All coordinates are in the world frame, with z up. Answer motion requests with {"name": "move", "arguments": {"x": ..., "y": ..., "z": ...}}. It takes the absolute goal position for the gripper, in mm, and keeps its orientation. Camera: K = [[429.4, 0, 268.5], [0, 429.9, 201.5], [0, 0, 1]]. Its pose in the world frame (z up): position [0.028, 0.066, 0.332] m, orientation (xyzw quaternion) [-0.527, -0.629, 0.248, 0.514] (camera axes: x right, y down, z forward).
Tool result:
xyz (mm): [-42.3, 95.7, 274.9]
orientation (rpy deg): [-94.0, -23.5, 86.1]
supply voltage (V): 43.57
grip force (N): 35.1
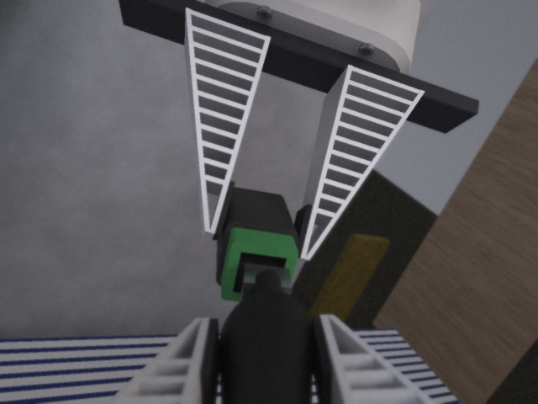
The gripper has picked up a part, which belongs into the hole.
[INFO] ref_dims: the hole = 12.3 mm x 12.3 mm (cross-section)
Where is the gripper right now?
[-42.3, 95.7, 274.9]

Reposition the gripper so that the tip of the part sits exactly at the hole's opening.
{"name": "move", "arguments": {"x": -44.7, "y": 94.2, "z": 275.7}}
